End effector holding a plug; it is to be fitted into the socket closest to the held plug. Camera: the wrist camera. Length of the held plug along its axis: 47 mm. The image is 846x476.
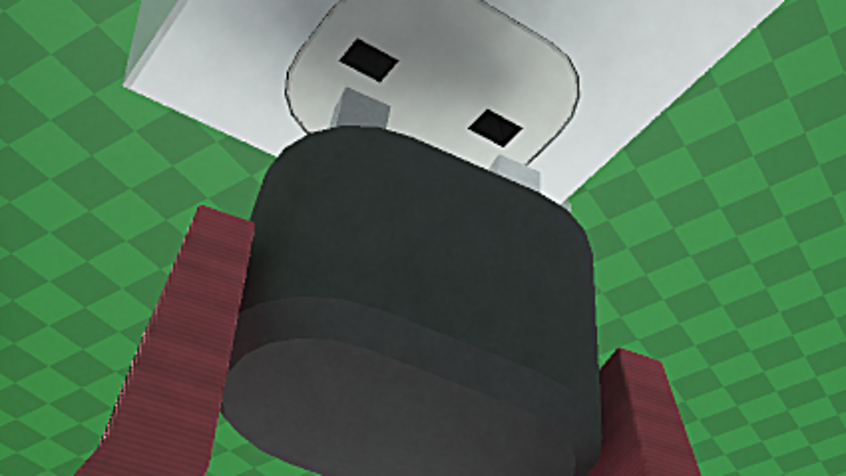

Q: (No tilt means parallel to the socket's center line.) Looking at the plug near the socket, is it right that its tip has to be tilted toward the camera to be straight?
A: Yes

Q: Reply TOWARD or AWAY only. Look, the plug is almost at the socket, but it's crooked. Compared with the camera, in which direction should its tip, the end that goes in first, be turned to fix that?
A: TOWARD

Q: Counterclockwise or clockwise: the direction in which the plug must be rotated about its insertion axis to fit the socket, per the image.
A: clockwise

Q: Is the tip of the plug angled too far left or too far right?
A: Too far right

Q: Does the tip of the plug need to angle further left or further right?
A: Further left

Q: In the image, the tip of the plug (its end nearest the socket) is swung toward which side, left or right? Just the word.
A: right
